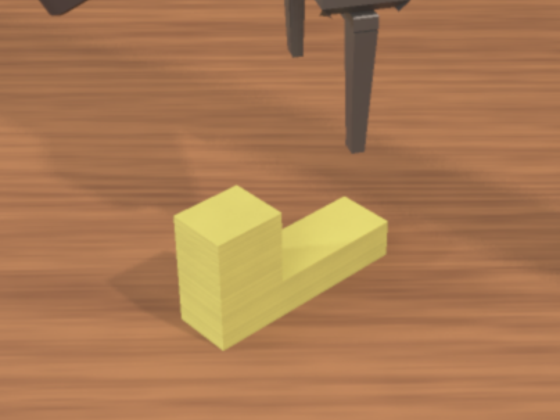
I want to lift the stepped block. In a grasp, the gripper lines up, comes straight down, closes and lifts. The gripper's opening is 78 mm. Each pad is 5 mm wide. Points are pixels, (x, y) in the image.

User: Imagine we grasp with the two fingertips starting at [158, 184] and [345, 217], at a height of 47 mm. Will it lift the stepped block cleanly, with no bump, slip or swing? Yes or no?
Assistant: No
